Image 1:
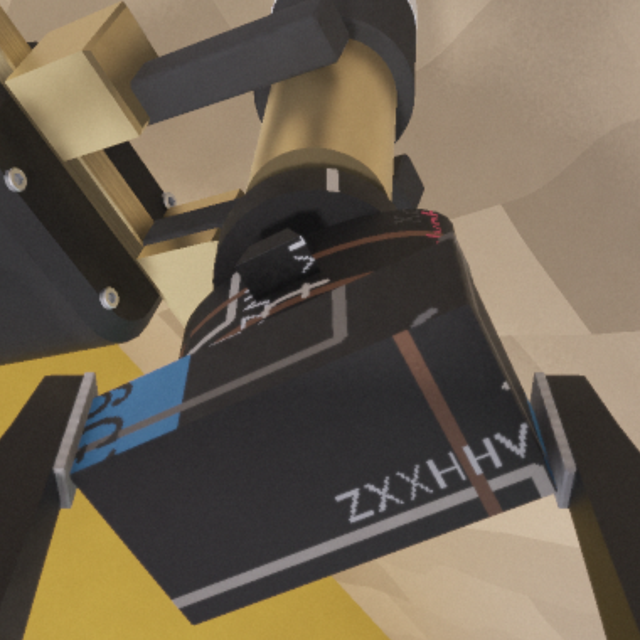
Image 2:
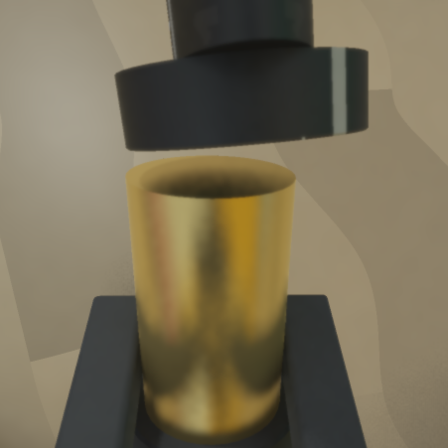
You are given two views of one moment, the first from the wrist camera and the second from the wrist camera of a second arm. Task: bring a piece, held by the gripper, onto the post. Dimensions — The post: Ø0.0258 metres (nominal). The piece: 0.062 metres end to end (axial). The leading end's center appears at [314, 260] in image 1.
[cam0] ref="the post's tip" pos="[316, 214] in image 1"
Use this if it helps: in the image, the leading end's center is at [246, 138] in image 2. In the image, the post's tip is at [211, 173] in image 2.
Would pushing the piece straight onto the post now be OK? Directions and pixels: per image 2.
Not yet. Tilt the piece's back end 6 degrees to the right and 8 degrees toward the viewer, pivoting on its leading end. Move the piece 5.1 mm to the left and 2.4 mm away from the viewer. Then slide it straight on.
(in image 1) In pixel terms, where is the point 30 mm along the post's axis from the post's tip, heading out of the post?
[301, 322]
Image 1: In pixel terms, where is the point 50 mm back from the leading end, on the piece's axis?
[314, 428]
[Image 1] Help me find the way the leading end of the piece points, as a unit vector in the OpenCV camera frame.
[0.00, -0.59, 0.81]
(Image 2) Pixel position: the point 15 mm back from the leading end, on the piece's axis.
[237, 22]
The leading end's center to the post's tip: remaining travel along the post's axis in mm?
5.8 mm
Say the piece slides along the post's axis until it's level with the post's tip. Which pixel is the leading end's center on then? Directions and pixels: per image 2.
[245, 178]
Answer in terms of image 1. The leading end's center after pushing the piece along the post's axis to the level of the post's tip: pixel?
[317, 241]
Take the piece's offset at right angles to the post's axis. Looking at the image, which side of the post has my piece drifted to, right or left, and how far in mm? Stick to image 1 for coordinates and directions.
Right, 0.7 mm
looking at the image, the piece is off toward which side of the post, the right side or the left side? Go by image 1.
the right side
